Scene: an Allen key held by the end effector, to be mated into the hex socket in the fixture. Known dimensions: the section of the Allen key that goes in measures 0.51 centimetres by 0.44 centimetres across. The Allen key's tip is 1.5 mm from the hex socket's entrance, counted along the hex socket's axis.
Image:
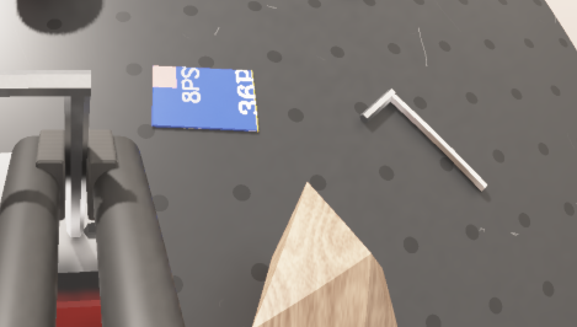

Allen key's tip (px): (75, 230)
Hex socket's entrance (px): (93, 230)
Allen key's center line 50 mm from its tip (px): (76, 130)
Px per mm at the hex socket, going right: 3.5
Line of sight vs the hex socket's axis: 23°
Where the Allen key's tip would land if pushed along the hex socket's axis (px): (75, 232)

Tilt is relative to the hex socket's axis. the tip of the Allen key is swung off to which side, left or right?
left
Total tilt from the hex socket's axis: 4°
